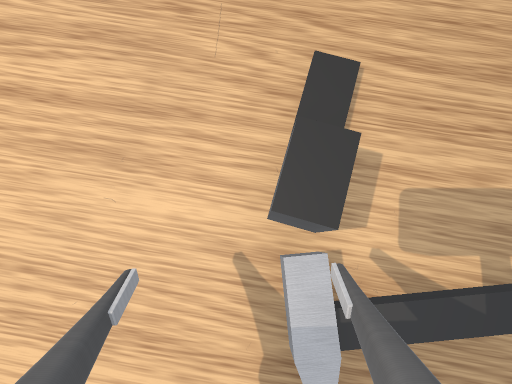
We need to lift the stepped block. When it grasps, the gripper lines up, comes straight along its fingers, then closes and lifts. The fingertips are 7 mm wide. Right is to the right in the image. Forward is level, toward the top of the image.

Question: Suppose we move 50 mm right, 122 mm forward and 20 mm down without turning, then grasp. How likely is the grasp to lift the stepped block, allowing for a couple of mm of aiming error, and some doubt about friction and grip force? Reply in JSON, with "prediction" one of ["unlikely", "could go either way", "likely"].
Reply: {"prediction": "unlikely"}
